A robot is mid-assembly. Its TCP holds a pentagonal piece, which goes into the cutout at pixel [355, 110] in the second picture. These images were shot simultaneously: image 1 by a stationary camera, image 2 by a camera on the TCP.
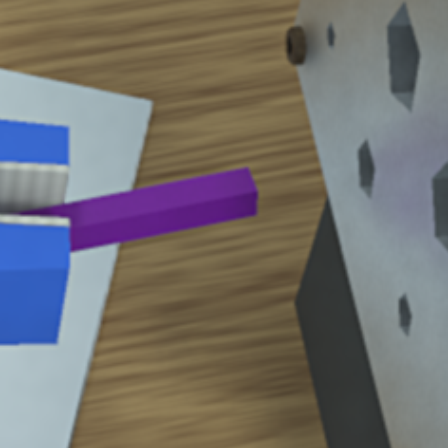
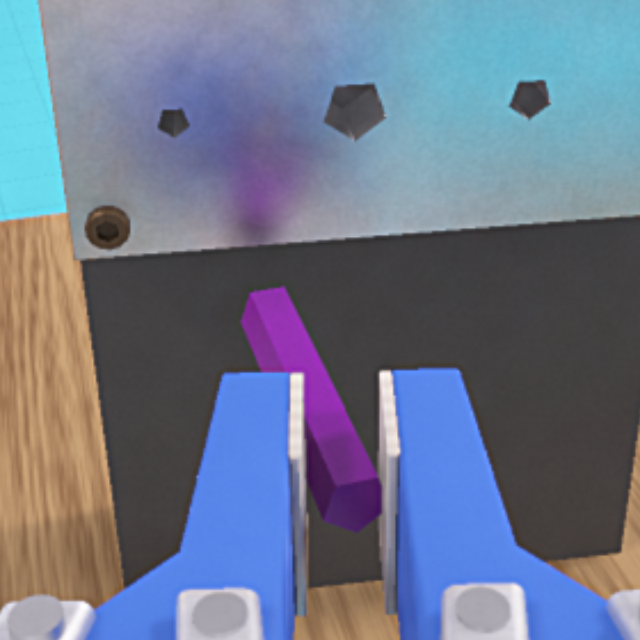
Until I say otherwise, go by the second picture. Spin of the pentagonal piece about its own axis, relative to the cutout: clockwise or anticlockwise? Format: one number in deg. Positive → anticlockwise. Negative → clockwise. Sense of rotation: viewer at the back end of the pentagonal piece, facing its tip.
0.0
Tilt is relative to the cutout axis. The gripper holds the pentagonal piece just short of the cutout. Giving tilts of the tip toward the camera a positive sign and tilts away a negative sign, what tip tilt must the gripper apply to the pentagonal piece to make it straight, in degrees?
-2.7°
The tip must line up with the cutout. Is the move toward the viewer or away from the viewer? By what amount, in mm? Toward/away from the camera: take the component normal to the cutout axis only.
toward, 21.0 mm
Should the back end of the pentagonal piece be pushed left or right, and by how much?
Left, 8.2°
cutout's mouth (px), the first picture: (366, 168)
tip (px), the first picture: (250, 191)
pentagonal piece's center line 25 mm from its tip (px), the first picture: (101, 220)
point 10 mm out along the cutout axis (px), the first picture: (299, 172)
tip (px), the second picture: (268, 310)
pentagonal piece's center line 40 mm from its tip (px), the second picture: (354, 498)
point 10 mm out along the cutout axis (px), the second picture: (366, 138)
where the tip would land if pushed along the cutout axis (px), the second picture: (261, 270)
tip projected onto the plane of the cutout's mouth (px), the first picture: (317, 186)
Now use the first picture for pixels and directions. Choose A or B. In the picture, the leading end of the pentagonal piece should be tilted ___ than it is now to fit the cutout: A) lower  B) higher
A
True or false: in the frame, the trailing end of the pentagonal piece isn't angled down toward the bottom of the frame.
False
